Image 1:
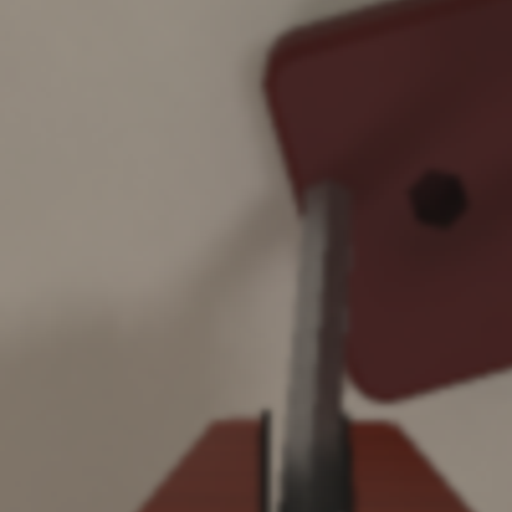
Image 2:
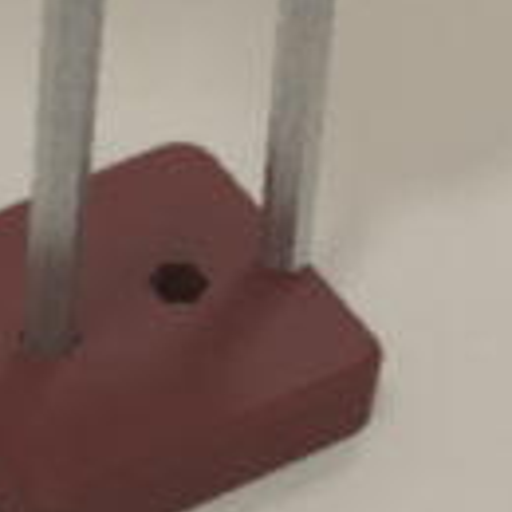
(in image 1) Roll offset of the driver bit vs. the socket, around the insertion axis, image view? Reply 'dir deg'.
cw 17.1
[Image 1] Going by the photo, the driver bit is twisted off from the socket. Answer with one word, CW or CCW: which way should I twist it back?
CCW
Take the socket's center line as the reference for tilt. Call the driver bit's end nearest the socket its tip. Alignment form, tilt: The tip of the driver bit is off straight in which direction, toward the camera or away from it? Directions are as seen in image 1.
The tip is off straight by 10.1° toward the camera.
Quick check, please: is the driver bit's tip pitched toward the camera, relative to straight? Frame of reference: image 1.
Yes
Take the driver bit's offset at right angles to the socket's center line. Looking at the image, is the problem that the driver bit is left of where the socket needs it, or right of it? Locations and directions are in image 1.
It's left of it.
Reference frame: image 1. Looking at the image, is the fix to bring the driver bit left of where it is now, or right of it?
The fix is to bring it right.
